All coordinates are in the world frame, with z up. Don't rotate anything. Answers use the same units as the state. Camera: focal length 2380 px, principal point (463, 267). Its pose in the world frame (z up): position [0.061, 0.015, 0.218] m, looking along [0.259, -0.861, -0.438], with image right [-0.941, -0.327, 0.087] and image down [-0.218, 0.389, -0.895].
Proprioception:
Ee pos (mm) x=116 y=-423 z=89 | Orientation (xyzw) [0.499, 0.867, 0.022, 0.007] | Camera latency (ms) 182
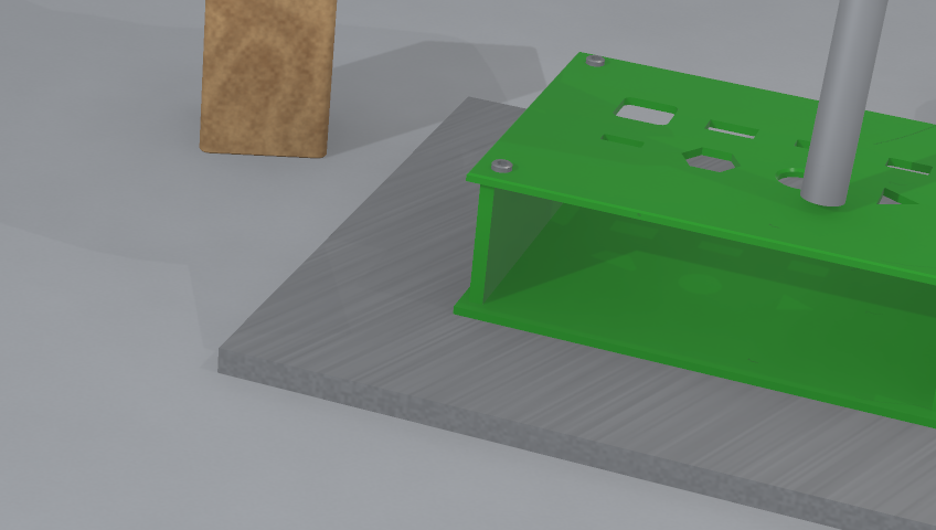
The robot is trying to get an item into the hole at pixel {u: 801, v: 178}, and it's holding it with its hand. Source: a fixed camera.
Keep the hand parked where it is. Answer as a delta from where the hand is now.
x=0 y=0 z=0
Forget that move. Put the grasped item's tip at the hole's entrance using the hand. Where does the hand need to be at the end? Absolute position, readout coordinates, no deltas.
x=122 y=-435 z=87
